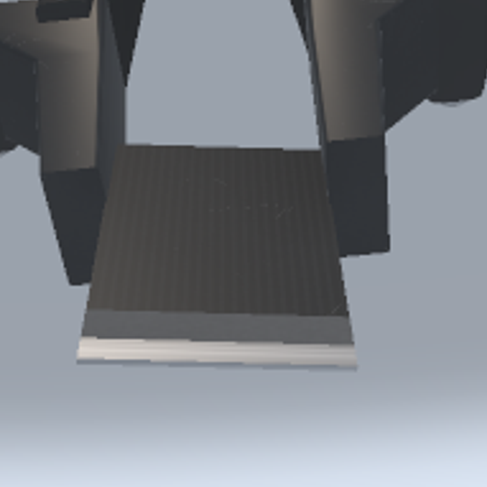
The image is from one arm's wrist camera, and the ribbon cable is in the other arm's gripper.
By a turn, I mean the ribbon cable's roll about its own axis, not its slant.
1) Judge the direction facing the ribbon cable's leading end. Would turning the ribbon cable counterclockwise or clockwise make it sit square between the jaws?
Counterclockwise
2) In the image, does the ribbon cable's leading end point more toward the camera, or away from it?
Toward
